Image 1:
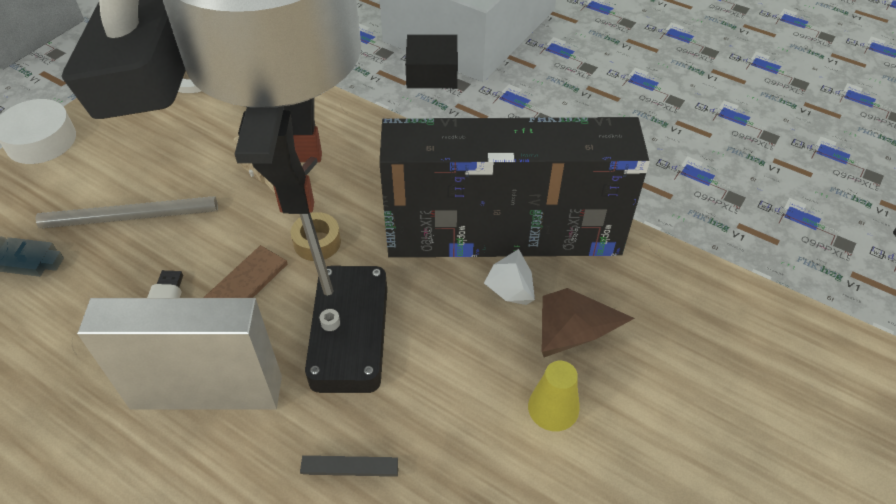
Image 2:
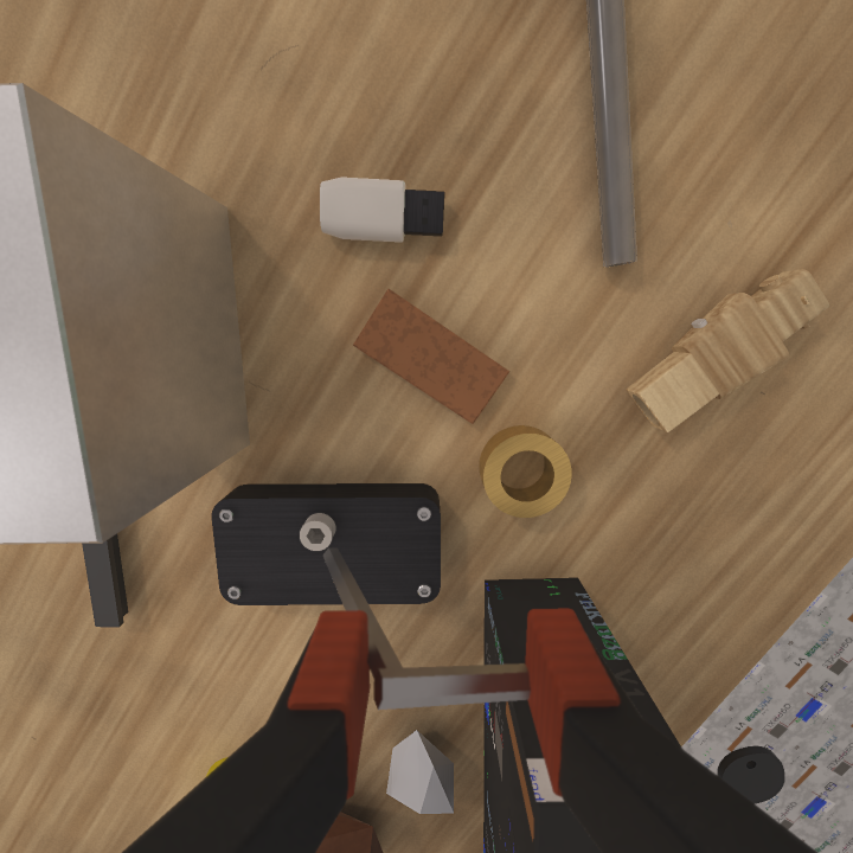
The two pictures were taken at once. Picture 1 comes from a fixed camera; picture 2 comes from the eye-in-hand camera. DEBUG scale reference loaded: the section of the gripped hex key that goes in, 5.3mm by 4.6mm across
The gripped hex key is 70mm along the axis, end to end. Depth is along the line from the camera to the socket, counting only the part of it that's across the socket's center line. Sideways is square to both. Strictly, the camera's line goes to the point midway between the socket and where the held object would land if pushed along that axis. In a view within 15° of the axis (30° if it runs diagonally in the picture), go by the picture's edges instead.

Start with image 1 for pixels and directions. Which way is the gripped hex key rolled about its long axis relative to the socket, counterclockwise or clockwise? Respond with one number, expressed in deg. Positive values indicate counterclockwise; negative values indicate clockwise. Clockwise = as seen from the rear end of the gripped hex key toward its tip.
-12
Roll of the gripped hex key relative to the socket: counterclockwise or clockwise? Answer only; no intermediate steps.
Clockwise
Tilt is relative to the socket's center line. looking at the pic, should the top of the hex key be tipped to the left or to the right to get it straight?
right
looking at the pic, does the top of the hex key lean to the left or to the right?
left
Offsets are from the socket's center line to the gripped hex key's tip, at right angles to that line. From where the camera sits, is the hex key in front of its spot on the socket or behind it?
behind
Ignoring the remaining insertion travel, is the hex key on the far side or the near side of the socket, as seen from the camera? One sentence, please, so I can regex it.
It is on the far side.
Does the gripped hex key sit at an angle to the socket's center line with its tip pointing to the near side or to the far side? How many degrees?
22° to the near side
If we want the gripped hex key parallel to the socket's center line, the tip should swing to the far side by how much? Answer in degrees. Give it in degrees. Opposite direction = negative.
+22
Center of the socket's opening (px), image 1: [329, 316]
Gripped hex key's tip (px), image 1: [328, 293]
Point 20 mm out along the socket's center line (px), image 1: [324, 295]
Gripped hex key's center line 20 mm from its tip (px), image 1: [319, 261]
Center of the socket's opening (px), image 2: [315, 536]
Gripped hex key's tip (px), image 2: [331, 555]
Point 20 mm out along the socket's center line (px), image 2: [298, 569]
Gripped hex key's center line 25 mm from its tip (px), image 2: [346, 586]
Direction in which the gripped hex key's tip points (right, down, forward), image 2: [-0.35, -0.02, 0.94]
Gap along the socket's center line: 12 mm
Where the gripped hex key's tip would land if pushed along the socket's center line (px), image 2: [339, 537]
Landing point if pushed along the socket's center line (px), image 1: [331, 305]
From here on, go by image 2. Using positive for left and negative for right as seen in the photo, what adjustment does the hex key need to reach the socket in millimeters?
+7 mm
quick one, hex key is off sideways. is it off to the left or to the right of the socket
to the right
